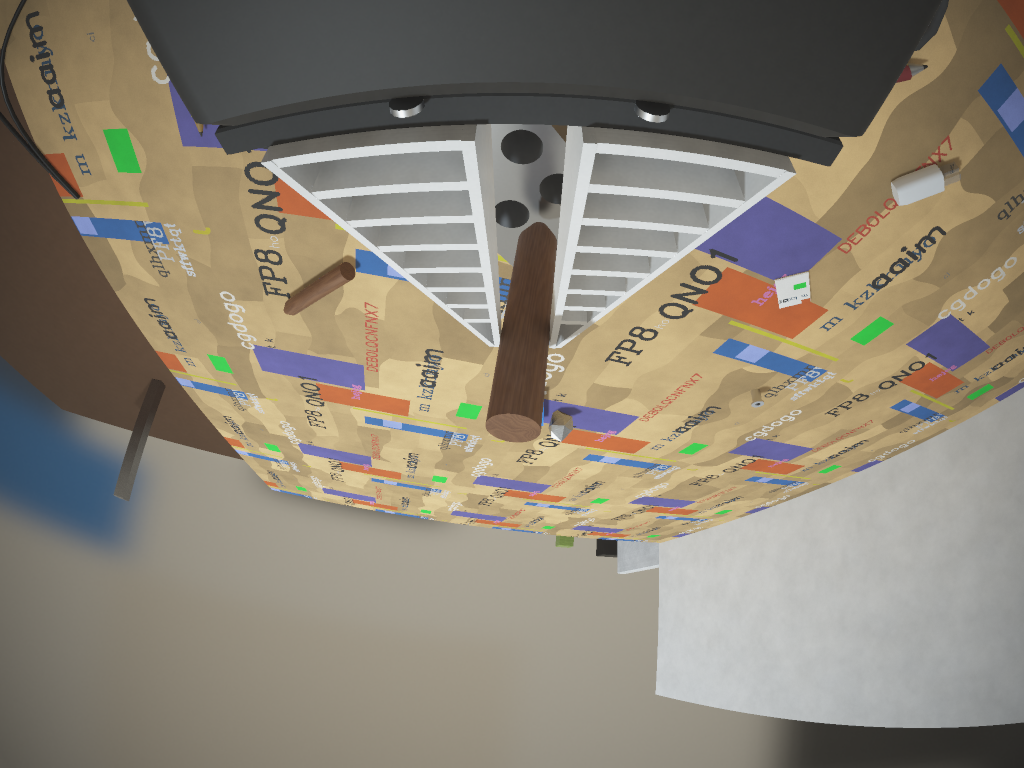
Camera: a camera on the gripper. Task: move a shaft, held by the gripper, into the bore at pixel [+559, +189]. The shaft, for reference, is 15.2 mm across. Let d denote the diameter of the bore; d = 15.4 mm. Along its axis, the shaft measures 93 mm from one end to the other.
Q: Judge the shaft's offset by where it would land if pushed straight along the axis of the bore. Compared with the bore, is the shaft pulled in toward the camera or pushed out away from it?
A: Pushed out
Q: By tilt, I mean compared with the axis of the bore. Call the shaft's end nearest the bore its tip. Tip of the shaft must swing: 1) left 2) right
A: 1
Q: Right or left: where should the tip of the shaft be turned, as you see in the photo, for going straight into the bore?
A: left
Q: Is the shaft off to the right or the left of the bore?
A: It's off to the left.
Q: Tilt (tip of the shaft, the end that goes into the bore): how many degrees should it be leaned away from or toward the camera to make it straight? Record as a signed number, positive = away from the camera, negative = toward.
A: -7.5°
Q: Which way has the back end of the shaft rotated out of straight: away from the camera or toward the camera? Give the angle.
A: Toward the camera, 7.5°
